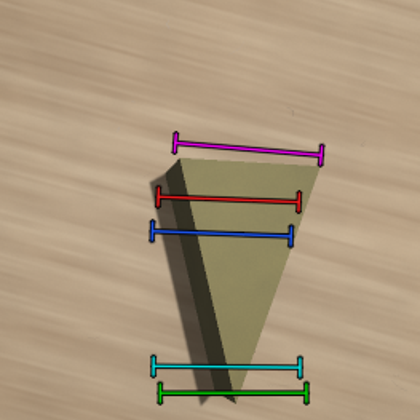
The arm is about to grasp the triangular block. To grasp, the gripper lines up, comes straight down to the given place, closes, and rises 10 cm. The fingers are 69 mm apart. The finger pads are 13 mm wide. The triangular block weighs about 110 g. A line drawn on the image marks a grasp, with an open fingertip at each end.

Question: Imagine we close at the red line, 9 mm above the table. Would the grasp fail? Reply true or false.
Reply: false
